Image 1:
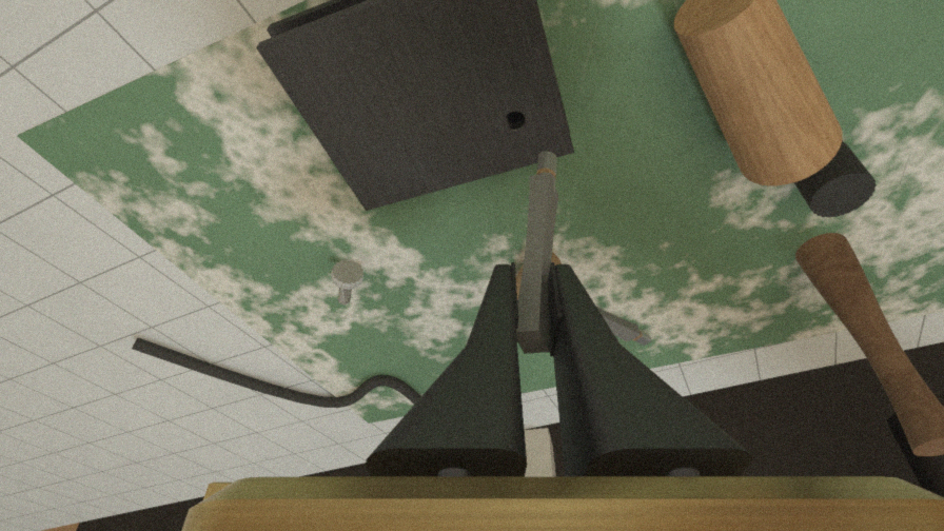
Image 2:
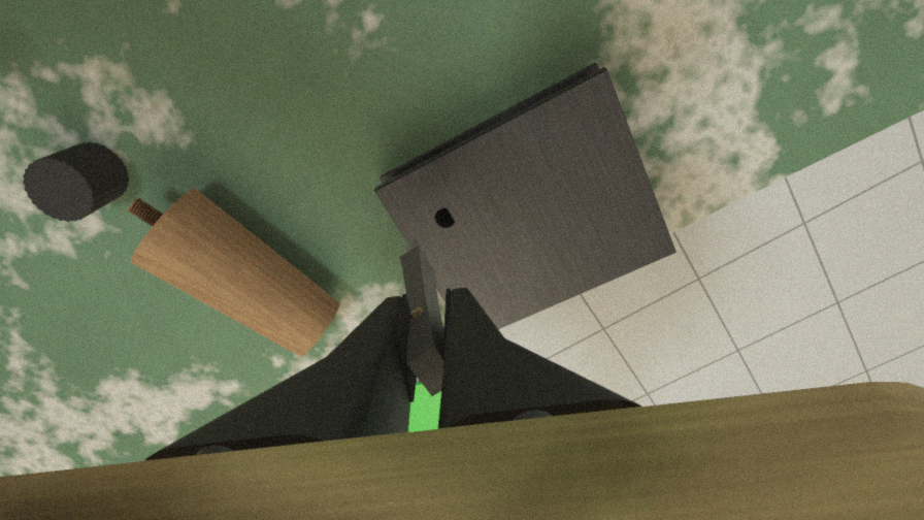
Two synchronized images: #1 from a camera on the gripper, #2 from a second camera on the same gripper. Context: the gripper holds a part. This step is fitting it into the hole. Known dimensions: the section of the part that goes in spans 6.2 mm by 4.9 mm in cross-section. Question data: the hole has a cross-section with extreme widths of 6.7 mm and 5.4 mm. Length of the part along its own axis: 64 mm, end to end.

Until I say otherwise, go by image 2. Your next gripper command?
Tilt the part's back end 7° left and 5° to the far side, pivoting on its tip. Move the part 8 mm right and 3 mm to the near side. Then slide it straight in.
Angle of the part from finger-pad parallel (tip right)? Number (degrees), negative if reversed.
-8
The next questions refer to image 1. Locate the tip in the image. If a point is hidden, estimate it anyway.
(546, 159)
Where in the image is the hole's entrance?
(514, 121)
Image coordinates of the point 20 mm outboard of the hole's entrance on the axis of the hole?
(518, 158)
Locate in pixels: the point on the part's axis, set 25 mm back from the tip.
(541, 217)
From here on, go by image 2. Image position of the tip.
(415, 248)
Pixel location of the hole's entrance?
(445, 218)
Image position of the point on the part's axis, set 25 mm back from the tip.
(420, 283)
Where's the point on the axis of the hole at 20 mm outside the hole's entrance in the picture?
(443, 243)
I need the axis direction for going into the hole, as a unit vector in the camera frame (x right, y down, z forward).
[0.00, -0.45, 0.89]
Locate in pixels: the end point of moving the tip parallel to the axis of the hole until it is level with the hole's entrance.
(420, 221)
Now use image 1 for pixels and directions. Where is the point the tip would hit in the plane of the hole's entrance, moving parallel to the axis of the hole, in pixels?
(540, 120)
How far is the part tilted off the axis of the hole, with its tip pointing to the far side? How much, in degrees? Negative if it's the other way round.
-1
